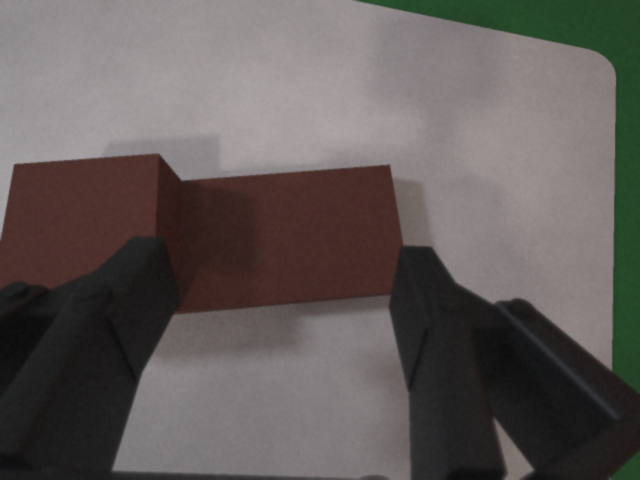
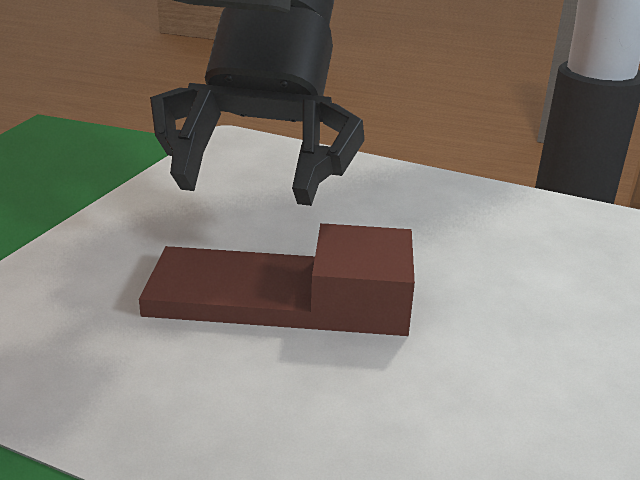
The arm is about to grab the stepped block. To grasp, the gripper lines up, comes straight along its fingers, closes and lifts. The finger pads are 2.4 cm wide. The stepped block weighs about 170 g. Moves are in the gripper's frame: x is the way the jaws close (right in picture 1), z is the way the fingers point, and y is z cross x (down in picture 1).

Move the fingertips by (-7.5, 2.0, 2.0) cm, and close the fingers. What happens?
It's held firmly, and lifts cleanly.

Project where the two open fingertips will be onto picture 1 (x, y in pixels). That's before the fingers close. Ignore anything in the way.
(4, 272) and (177, 278)
